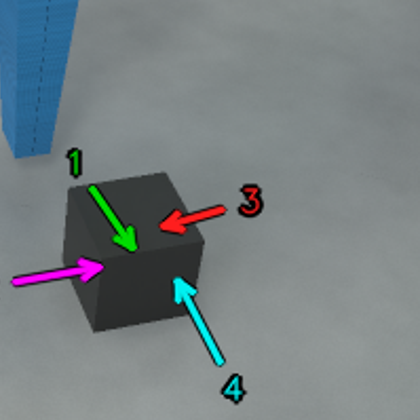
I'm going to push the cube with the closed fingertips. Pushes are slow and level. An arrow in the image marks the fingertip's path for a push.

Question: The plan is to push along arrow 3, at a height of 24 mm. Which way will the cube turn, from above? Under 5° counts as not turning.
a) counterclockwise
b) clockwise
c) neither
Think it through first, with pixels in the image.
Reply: The push goes from (221, 209) to (163, 226).
In the image, it goes mostly left.
The center of mass is at (129, 251). Projected to the push's height, it's at (131, 236).
The push's line passes through the center of mass.
Pushing left, through the center of mass, slides it with almost no turn.
Answer: c
